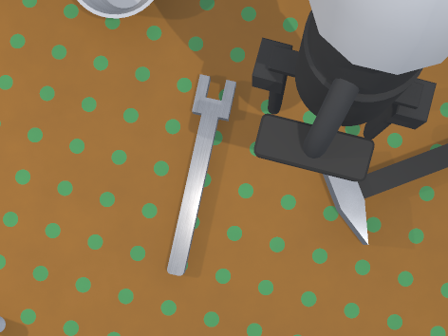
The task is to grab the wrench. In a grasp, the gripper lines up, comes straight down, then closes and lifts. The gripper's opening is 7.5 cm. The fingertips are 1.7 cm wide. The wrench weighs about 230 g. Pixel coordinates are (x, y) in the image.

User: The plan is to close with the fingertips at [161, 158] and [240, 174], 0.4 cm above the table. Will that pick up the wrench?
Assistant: Yes.
